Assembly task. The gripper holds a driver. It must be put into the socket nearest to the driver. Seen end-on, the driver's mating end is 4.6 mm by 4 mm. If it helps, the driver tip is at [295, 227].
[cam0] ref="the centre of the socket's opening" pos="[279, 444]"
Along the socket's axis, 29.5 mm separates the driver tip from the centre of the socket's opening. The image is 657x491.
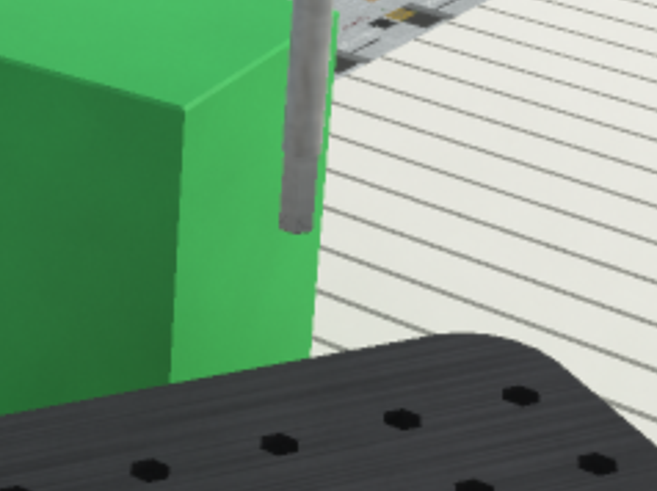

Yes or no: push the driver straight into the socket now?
Yes. It's lined up and straight, so guide it straight in.
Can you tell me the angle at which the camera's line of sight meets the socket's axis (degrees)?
58 degrees
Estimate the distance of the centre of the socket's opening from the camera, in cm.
27.3 cm
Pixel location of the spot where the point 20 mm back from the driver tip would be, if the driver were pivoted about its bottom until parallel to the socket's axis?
[308, 69]
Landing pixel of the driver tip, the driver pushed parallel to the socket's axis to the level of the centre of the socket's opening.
[278, 443]
